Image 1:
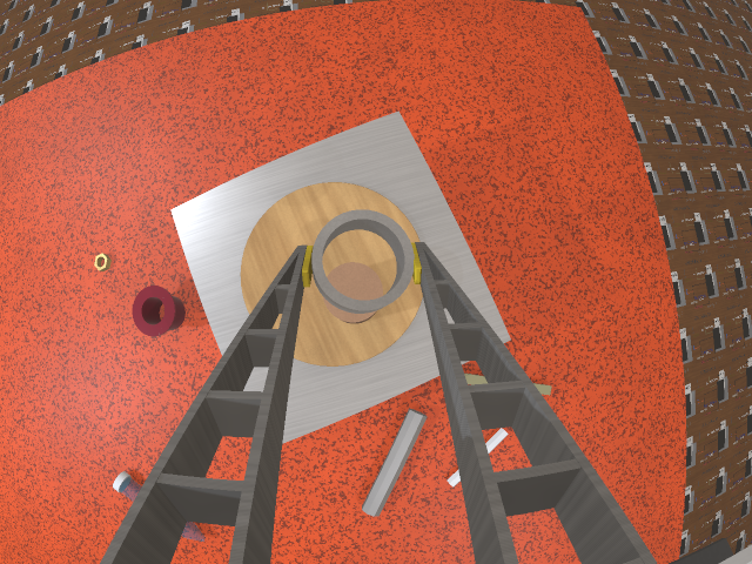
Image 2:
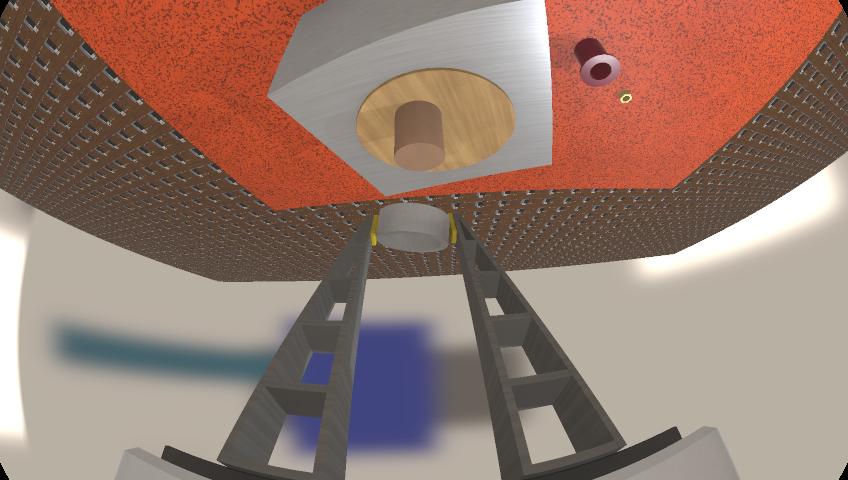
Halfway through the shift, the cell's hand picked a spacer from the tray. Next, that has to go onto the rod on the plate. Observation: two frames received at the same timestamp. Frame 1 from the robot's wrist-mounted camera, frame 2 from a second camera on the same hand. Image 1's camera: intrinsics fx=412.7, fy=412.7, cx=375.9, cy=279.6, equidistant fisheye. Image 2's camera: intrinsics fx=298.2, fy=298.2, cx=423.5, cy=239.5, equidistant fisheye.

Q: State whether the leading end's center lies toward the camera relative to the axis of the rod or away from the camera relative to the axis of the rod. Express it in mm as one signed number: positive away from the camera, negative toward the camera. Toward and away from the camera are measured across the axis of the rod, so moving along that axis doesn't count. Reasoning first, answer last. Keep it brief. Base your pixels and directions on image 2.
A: Leading end at (414, 216), rod at (419, 158)
Gap along the axis ≈ 29.6 mm
Pushed straight on, it lands at (413, 164)
Its miss has a component of 6.4 px away from the camera
Scale that way ≈ 1.05 px/mm
Offset = 6.4 / 1.05 = 6.1 mm
Answer: 6.1

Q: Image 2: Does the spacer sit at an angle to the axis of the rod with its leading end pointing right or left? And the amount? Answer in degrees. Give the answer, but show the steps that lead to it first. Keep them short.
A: Leading end at (414, 216)
10 mm back along its center line: (412, 236)
If it were straight, that would be at (415, 236)
The difference has a component of 2.5 px left
At about 2.12 px/mm, that's 2.5 / 2.12 = 1.2 mm
Its rear end leans asin(1.2 / 10) = 7° that way, so its leading end points right
Answer: 7° right

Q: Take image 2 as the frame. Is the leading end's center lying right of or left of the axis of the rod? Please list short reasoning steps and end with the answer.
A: Leading end at (414, 216), rod at (419, 158)
Gap along the axis ≈ 29.6 mm
Pushed straight on, it lands at (413, 164)
Its miss has a component of 6.8 px left
Scale that way ≈ 1.95 px/mm
Offset = 6.8 / 1.95 = 3.5 mm
Answer: left
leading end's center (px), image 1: (359, 266)
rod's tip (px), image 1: (352, 292)
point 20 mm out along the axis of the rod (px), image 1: (351, 286)
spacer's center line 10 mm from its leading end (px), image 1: (362, 260)
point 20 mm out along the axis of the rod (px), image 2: (421, 193)
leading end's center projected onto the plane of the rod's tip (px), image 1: (360, 277)

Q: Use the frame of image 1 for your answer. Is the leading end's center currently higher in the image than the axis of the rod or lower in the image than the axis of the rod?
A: higher

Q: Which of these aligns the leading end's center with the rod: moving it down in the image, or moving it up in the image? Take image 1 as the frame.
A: down
